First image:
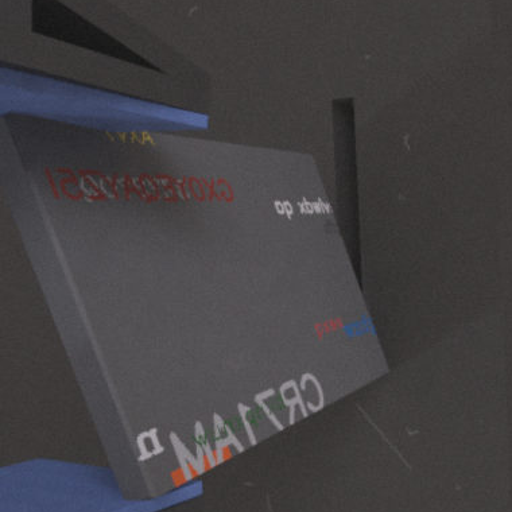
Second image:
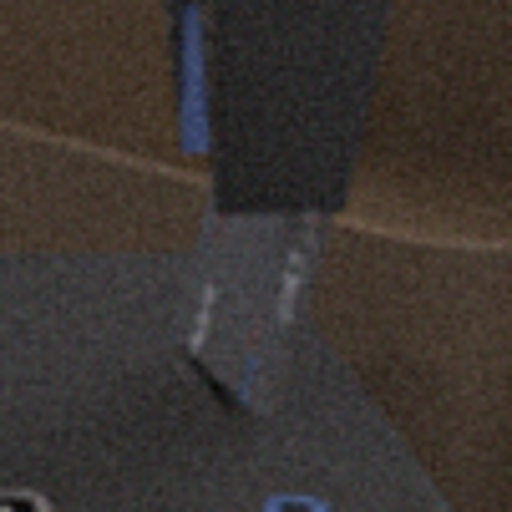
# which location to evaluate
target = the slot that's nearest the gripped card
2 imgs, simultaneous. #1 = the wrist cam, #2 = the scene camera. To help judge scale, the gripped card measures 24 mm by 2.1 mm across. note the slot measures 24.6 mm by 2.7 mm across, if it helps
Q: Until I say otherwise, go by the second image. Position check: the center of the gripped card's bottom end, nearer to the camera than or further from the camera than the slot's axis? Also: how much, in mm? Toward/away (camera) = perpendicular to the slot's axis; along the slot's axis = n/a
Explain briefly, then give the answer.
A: The second image: leading end at (224,378), slot at (210,374)
The first image: leading end at (343,267), slot at (347,212)
Let g be the gap along the axis, d the offset away from the second image's camera, and s the offset to the right in the second image
s ≈ 1.7 mm
In the second image it looks -0.4 mm out along the axis: 0.94 g + 0.33 d = -0.4
In the first image it looks 5.7 mm across the axis (down is positive): -0.99 d + 0.11 s = 5.7
Solving: g = 1.5 mm, d = -5.6 mm
So: nearer, 5.6 mm

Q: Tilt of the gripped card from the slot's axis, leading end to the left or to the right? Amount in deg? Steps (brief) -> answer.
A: Leading end at (224,378)
20 mm back along its center line: (264,225)
If it were straight, that would be at (236,219)
The difference has a component of 28.7 px to the right
At about 8.53 px/mm, that's 28.7 / 8.53 = 3.4 mm
Its back end leans asin(3.4 / 20) = 10° that way, so its leading end points to the left
So: left, 10 degrees

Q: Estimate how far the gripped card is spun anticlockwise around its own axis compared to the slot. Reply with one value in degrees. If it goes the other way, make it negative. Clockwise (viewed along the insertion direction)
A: 15

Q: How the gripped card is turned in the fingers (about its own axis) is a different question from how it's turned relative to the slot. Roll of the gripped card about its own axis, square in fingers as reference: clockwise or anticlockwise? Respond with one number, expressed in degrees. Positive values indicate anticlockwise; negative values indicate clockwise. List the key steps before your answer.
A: Across its leading end, its midline runs from (216,378) to (232,378)
Square in the fingers, that would run from (215,377) to (233,380)
So it's rolled about 20° anticlockwise
So: 20

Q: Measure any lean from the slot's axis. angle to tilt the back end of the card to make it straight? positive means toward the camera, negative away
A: -2°
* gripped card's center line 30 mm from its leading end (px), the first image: (95,309)
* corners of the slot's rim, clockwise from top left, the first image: (331,99), (353,97), (364,326), (342,327)
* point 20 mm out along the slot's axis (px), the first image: (182,198)
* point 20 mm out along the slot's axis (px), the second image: (222,217)
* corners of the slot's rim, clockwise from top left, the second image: (179,341), (200,340), (244,409), (222,410)
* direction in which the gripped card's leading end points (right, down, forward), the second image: [-0.28, 0.93, 0.24]
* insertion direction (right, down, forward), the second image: [-0.11, 0.96, 0.24]
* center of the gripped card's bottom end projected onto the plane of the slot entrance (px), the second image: (223,390)
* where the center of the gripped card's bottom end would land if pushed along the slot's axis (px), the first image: (352,266)

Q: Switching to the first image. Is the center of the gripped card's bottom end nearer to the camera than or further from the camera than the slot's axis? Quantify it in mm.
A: nearer, 0.7 mm

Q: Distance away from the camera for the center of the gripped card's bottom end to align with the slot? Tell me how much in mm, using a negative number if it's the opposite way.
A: 0.7
